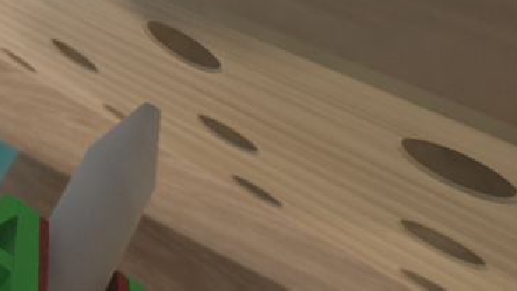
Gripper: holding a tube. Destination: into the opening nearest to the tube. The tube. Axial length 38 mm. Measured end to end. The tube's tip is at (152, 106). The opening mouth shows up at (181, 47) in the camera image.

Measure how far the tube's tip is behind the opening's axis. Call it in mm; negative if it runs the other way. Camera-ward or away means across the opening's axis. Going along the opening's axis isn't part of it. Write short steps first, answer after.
Tip at (152, 106), opening at (181, 47)
Gap along the axis ≈ 8.9 mm
Pushed straight in, it lands at (181, 57)
Its miss has a component of 8.9 px away from the viewer
Scale that way ≈ 1.79 px/mm
Offset = 8.9 / 1.79 = 5.0 mm
=> +5.0
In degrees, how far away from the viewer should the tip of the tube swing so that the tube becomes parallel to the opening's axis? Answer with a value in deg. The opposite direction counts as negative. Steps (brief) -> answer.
If it were straight, the tube would be seen about 79° from end-on
It's seen about 80° from end-on
Its back end leans 80 - 79 = 1° away from the viewer, so its tip points toward the viewer
=> +1
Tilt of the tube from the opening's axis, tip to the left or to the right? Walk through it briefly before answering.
Tip at (152, 106)
20 mm back along its center line: (88, 230)
If it were straight, that would be at (83, 227)
The difference has a component of 6.4 px to the right
At about 7.24 px/mm, that's 6.4 / 7.24 = 0.9 mm
Its back end leans asin(0.9 / 20) = 3° that way, so its tip points to the left
=> Left
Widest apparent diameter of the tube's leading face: 19 px
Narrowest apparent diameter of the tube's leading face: 3 px
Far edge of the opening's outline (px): (175, 57)
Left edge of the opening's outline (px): (145, 25)
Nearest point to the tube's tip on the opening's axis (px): (151, 98)
